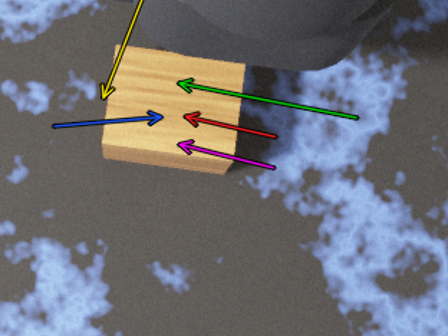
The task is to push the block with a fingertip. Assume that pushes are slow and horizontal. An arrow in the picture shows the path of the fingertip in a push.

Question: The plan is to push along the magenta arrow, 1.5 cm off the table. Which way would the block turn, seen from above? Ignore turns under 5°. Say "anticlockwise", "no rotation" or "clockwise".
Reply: clockwise

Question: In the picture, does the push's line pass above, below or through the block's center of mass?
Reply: Below it

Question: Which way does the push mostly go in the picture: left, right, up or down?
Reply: left
